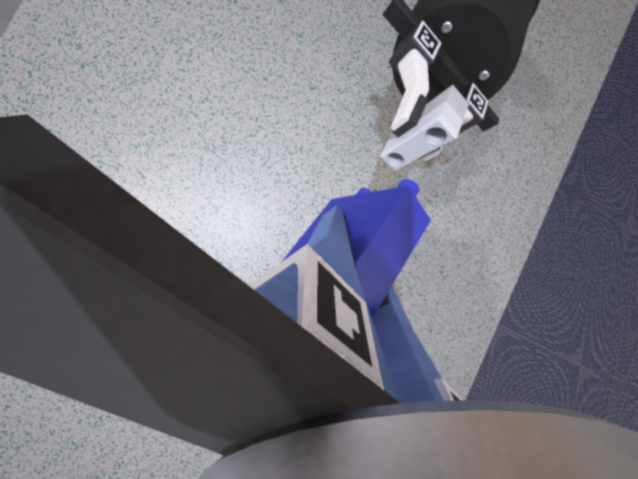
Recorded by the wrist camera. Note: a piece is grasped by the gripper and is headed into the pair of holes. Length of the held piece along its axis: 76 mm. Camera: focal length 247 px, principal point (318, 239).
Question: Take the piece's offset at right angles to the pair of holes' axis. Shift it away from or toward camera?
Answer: Away
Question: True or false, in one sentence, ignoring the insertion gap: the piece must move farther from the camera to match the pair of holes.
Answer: True, it must move farther from the camera.
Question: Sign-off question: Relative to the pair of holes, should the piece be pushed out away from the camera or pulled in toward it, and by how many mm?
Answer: Out away from the camera, 2.6 mm
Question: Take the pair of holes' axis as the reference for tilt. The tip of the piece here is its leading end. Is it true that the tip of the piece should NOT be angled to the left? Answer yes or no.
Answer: no
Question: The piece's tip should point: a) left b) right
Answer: a
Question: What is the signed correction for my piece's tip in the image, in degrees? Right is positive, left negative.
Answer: -10°
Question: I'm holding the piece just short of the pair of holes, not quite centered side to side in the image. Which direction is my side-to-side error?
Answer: Leftward.
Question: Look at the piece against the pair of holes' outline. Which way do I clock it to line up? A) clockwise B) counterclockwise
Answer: B
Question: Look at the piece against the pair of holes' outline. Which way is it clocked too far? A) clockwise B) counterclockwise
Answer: A
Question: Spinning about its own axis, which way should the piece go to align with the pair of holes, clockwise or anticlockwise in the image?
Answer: It should go anticlockwise.
